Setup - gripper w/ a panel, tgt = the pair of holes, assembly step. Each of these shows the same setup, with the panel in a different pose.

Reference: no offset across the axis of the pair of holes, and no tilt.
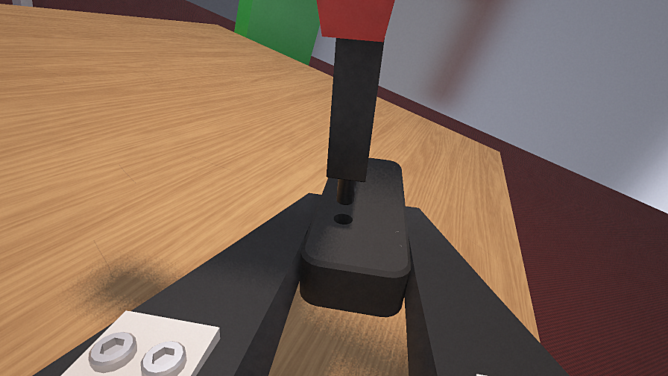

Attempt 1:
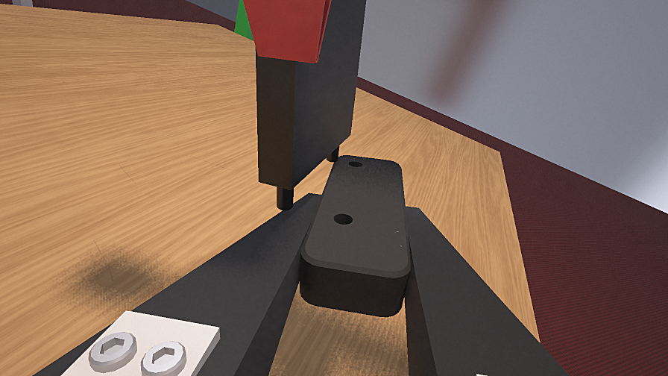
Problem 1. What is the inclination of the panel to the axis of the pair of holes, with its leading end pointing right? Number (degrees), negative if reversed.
-1
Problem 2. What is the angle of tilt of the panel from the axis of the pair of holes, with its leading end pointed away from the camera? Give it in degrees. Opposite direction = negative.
0
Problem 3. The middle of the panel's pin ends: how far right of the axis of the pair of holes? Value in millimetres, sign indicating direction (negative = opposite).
-15.3
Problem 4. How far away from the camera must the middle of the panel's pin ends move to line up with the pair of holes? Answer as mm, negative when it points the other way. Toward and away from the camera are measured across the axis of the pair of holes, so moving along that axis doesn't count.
-2.7
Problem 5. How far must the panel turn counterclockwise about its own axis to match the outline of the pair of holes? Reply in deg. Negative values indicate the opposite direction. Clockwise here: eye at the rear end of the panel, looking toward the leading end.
+11
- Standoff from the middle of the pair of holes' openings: 0.4 mm

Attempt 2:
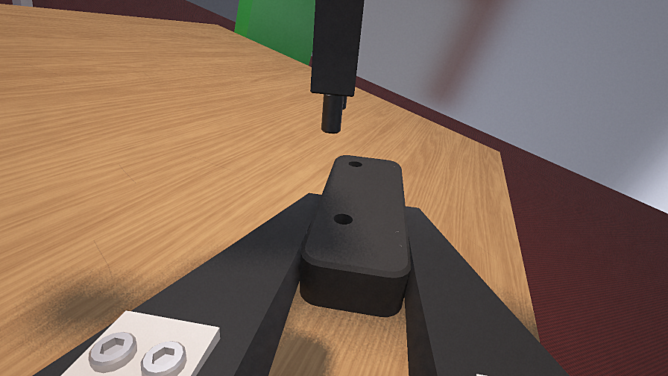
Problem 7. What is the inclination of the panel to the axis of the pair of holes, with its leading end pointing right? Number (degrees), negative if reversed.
0
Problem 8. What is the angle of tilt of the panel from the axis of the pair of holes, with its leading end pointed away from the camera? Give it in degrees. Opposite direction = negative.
-6
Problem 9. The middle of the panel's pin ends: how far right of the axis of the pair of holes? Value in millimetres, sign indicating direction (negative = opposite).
-7.8
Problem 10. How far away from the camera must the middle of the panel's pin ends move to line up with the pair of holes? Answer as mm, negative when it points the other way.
-0.1
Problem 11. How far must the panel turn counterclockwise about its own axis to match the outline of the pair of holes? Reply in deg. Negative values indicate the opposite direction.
-4
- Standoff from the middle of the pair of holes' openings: 26.7 mm

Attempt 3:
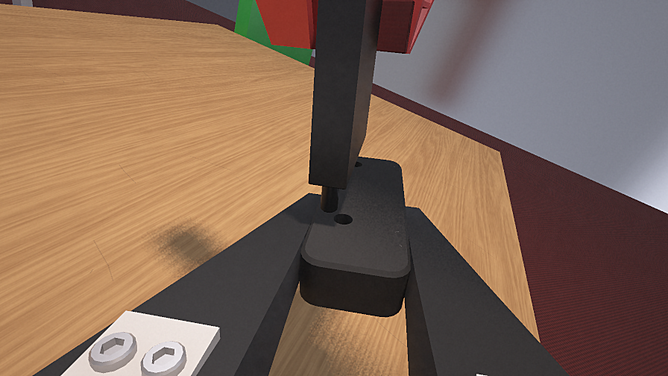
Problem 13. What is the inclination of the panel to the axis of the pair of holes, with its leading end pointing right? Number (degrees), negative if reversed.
0
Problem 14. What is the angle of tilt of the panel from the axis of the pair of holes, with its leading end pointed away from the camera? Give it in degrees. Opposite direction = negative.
-3
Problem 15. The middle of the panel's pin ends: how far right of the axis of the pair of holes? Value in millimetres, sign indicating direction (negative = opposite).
-3.9
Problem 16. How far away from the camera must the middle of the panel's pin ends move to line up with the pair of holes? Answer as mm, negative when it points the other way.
-0.3
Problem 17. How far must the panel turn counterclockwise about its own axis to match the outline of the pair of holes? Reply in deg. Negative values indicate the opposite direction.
+3
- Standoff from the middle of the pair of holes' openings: 1.5 mm

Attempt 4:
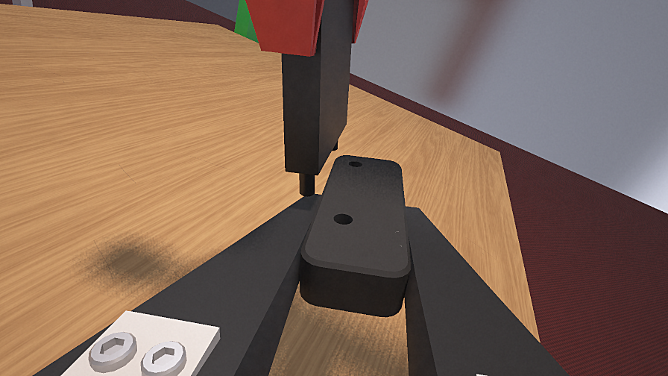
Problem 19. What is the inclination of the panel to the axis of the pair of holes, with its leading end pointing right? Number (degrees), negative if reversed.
+2
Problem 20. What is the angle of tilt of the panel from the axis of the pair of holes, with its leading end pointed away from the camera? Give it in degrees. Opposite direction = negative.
0
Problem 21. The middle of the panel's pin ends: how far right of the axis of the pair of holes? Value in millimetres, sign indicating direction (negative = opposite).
-12.4
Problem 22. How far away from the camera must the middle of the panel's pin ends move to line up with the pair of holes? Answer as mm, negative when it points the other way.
-12.4
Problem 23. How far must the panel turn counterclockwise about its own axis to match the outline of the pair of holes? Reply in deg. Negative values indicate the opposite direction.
+2
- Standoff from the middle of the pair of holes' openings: 1.3 mm

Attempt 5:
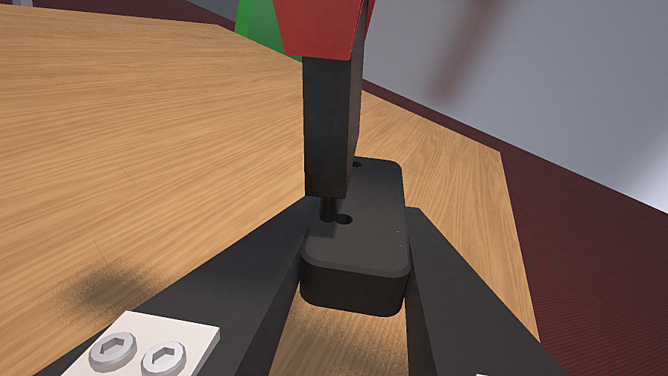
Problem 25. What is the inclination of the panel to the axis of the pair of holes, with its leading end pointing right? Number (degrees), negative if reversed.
+3
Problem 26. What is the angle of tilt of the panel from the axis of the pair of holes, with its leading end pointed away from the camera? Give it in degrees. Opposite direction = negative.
-1
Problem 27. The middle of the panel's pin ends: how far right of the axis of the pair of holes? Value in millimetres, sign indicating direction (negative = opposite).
-5.0
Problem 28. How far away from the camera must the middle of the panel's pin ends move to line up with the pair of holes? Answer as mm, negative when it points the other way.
+5.7
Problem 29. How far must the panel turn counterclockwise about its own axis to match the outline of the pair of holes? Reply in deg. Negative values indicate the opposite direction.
-1
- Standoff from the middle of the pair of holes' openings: 2.9 mm
